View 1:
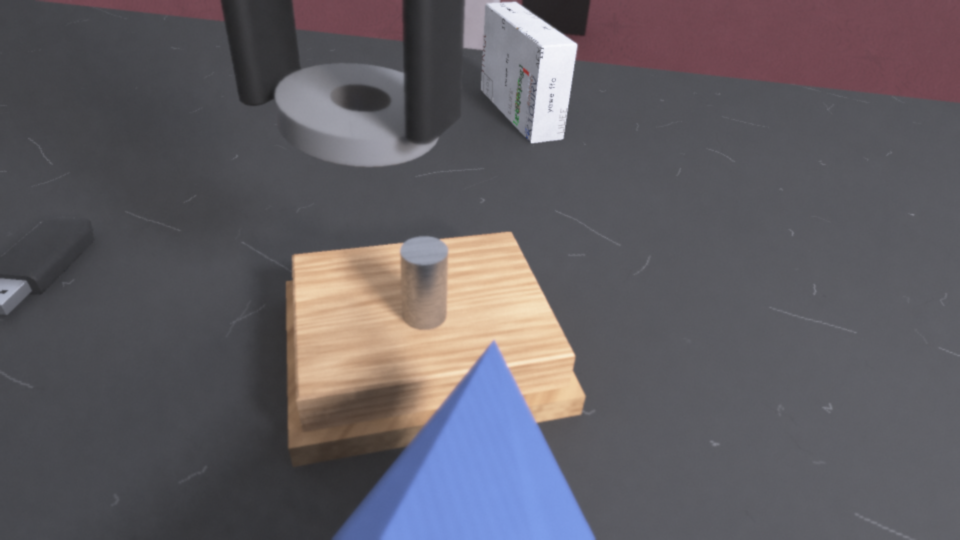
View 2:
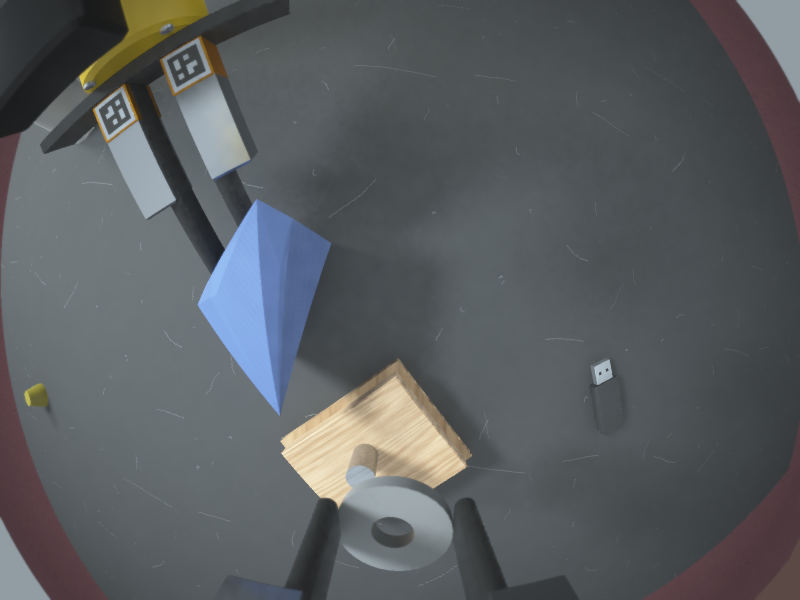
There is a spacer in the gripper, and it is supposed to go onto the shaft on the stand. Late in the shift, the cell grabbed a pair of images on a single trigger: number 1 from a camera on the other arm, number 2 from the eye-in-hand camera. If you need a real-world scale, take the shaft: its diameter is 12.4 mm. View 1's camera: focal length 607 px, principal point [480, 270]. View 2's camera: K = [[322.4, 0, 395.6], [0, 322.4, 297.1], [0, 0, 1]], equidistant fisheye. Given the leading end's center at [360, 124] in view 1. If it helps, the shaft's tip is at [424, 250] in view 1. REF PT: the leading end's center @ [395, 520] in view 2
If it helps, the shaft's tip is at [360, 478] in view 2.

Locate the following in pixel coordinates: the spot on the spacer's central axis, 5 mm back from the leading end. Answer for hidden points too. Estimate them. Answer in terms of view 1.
[360, 104]

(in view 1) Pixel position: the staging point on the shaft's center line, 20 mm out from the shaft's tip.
[423, 182]

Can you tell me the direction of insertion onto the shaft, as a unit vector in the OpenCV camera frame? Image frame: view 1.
[-0.05, 0.78, 0.62]

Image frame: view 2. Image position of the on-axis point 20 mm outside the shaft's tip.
[354, 504]

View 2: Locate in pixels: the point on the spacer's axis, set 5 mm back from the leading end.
[393, 530]

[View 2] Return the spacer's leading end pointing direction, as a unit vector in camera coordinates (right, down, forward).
[0.12, 0.03, 0.99]

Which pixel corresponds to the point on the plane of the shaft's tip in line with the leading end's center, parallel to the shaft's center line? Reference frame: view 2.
[396, 473]

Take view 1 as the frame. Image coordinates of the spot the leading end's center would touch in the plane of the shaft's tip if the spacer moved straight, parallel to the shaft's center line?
[368, 240]

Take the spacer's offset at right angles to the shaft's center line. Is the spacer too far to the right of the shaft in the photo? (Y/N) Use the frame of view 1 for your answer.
N

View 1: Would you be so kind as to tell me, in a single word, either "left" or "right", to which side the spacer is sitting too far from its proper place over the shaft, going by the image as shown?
left

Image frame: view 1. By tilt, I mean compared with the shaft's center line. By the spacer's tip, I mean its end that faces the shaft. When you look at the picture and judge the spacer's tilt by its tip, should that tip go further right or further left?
The tip should go further right.

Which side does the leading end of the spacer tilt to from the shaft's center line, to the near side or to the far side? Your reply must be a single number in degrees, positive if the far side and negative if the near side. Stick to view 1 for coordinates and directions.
+3

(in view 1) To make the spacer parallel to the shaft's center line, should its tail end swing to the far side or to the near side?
far side

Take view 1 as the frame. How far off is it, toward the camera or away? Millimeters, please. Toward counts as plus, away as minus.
-5.0 mm
